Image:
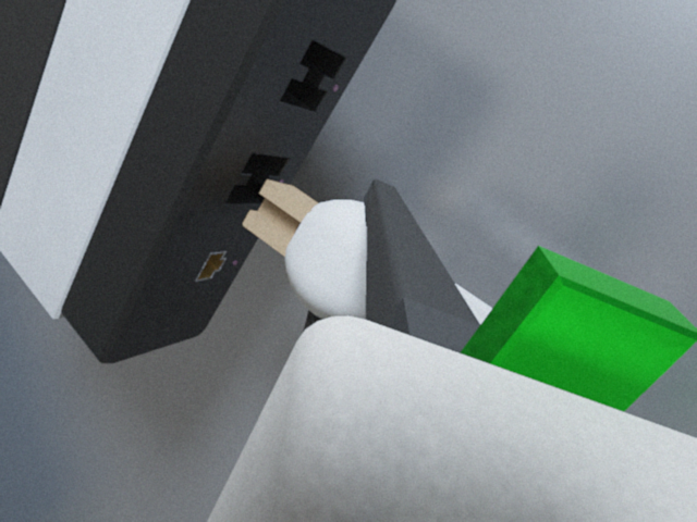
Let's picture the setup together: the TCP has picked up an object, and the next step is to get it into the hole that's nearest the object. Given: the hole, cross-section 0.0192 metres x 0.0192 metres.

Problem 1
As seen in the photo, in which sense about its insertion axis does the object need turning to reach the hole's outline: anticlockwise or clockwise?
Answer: anticlockwise

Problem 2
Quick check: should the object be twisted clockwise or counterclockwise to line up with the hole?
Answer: counterclockwise

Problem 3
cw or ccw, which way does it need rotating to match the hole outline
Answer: ccw

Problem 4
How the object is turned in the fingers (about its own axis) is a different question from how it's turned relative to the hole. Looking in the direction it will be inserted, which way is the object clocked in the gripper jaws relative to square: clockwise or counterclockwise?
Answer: Clockwise

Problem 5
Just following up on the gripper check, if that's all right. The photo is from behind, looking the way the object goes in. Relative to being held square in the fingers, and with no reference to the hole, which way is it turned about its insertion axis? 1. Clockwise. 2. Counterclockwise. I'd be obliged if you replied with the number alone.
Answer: 1

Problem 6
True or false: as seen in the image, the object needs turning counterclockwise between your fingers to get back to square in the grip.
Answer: True

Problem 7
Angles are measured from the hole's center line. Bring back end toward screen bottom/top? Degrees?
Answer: Toward screen bottom, 6.5°

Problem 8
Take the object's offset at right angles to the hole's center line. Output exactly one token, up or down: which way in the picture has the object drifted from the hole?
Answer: down

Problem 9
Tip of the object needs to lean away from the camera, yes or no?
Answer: Yes

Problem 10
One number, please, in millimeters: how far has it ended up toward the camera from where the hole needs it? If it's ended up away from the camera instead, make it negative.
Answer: -3.9 mm

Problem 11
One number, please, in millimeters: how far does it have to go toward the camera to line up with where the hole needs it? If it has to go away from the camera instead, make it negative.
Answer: +3.9 mm

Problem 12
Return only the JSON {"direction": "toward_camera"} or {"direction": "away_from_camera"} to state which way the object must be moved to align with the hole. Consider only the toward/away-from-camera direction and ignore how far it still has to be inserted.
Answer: {"direction": "toward_camera"}
